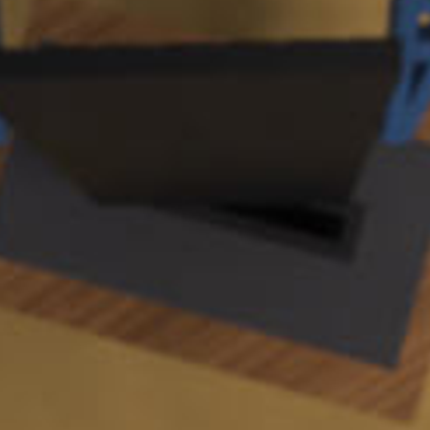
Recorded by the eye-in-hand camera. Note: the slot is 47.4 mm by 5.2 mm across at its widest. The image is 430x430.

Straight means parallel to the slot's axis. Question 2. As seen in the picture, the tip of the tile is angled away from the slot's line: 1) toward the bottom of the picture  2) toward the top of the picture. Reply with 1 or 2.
1
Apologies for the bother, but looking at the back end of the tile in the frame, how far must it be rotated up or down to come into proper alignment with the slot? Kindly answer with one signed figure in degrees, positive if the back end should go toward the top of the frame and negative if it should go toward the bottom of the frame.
-8°
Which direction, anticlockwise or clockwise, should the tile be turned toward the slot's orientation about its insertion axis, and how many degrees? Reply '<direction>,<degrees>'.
clockwise,16
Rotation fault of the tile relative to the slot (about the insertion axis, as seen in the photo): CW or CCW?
CCW
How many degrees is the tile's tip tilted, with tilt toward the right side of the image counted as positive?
2°
